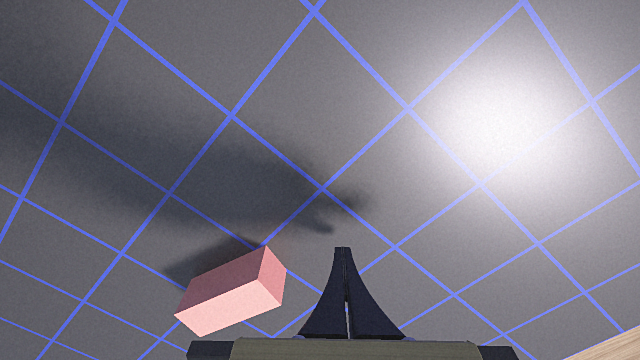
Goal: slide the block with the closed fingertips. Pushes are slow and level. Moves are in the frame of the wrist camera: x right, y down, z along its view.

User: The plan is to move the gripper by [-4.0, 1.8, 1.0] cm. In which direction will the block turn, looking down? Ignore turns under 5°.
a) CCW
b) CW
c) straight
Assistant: c

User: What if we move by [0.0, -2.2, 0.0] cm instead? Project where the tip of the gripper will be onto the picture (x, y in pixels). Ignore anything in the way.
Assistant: [342, 206]

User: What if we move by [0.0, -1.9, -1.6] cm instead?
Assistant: [345, 214]

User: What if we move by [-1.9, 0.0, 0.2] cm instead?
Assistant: [303, 248]

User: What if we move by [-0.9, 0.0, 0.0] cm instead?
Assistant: [324, 250]
